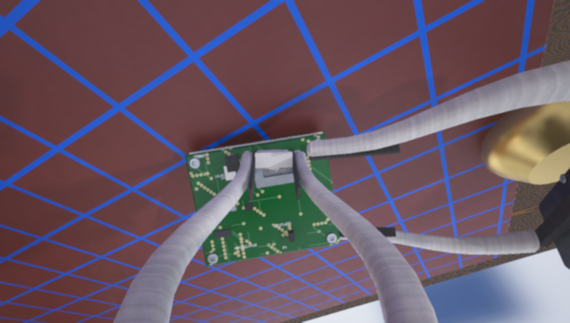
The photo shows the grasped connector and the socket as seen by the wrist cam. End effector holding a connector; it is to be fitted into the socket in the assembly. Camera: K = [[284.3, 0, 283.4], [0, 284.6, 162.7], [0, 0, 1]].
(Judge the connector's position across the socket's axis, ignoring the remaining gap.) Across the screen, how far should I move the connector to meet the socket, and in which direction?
3 mm to the right
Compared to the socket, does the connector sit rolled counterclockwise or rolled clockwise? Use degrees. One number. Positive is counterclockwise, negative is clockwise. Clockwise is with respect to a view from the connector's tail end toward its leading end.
-8
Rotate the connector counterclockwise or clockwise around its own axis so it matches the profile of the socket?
counterclockwise
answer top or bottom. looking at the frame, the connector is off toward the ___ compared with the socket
top
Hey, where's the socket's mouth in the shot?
(277, 168)
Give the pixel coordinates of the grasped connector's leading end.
(272, 156)
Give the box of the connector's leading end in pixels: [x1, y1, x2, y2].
[256, 149, 288, 162]
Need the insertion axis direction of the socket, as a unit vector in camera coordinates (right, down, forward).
[-0.05, -0.09, 0.99]
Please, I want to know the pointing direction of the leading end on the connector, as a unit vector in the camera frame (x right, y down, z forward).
[-0.09, -0.16, 0.98]
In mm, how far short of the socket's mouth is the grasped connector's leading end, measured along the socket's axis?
Hard to tell from nearly end-on: roughly 0 to 18 mm. A side view would help.
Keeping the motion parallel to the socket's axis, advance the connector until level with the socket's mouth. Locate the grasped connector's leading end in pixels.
(272, 155)
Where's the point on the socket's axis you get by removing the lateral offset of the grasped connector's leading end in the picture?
(278, 169)
